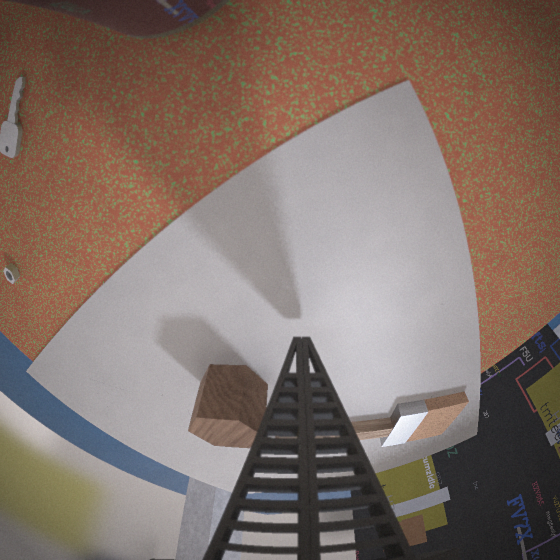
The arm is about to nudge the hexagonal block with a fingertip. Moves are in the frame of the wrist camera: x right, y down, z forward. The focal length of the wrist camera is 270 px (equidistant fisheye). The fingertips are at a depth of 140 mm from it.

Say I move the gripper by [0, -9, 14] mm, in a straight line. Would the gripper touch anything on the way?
Yes

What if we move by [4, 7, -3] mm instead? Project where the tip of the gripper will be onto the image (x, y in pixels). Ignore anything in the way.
[309, 354]

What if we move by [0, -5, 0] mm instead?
[301, 330]

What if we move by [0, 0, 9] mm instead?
[300, 336]

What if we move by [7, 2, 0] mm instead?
[314, 344]

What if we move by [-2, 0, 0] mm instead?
[296, 340]
